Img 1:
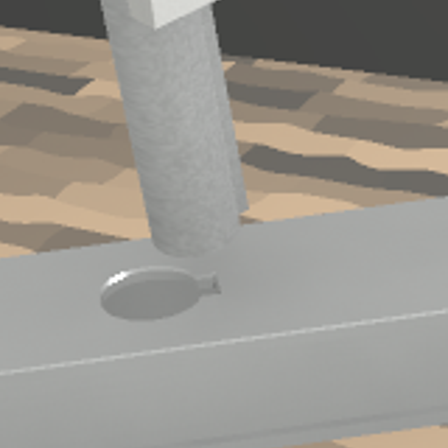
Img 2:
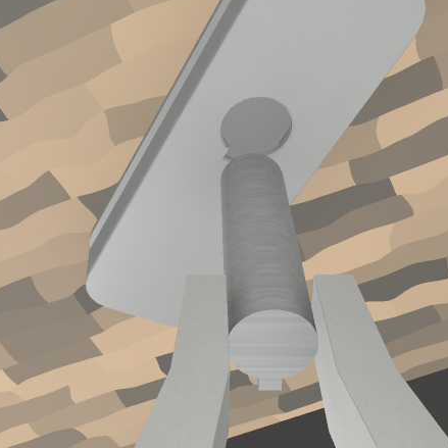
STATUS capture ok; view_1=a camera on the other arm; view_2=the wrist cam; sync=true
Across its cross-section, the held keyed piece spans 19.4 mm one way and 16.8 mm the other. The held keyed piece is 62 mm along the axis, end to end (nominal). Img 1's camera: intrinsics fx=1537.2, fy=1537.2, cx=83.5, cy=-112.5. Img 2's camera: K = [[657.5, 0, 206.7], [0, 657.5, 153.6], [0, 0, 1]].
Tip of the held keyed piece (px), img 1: [195, 230]
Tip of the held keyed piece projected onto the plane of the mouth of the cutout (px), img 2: [247, 160]
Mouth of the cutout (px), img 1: [150, 292]

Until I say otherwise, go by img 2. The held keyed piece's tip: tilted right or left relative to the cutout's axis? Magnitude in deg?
Right, 2 degrees
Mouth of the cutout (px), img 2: [257, 129]
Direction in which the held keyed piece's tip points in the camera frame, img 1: [0.19, 0.91, 0.36]

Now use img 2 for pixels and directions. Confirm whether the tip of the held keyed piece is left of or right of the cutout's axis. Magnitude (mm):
Left, 5 mm

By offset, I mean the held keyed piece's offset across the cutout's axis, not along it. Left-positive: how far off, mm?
5 mm
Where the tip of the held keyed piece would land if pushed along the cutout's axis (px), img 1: [201, 278]
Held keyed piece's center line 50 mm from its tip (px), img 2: [267, 304]
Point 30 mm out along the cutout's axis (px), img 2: [275, 197]
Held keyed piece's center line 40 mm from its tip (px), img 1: [157, 44]
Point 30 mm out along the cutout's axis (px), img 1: [132, 144]
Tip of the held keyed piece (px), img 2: [251, 181]

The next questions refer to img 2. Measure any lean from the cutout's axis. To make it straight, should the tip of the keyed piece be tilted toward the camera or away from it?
The tip should be tilted 8° toward the camera.

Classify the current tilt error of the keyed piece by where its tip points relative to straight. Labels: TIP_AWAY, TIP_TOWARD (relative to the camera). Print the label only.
TIP_AWAY

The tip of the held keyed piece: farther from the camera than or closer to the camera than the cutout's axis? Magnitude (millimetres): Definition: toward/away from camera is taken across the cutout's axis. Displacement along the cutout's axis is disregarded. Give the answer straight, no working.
Farther, 9 mm

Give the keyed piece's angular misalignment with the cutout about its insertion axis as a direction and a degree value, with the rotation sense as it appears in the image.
anticlockwise 28 deg

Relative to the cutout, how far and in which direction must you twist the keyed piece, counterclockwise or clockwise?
Twist it 28° clockwise.

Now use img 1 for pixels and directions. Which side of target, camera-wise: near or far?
Far.
